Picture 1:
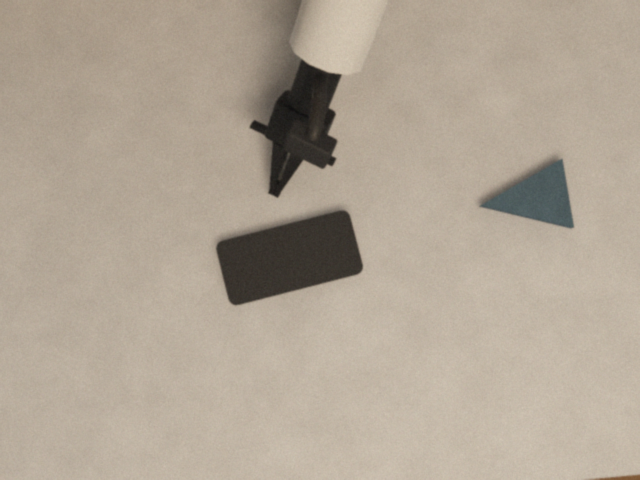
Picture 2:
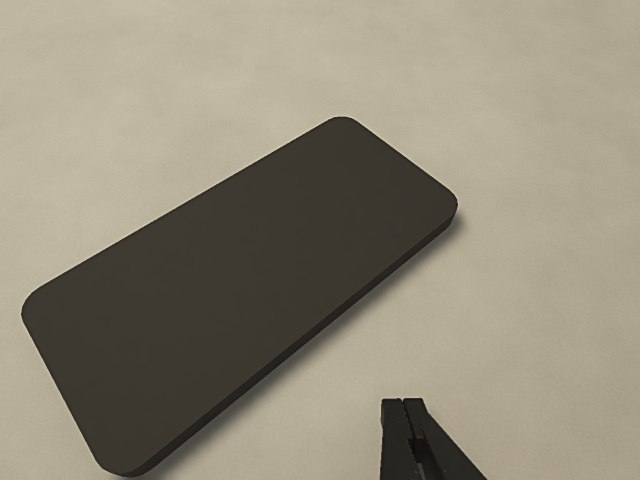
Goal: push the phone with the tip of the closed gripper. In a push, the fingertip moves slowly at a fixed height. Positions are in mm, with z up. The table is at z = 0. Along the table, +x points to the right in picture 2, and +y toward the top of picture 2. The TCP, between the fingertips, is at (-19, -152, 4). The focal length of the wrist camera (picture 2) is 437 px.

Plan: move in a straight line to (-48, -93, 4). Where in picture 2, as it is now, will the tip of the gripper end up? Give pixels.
(308, 248)

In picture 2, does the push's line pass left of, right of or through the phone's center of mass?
Right of it

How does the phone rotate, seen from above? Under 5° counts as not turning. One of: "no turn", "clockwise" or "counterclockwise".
counterclockwise

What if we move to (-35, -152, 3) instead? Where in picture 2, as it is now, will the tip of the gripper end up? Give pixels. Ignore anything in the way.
(347, 410)

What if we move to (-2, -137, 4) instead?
(446, 361)

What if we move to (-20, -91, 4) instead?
(380, 243)

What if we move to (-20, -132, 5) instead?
(392, 346)
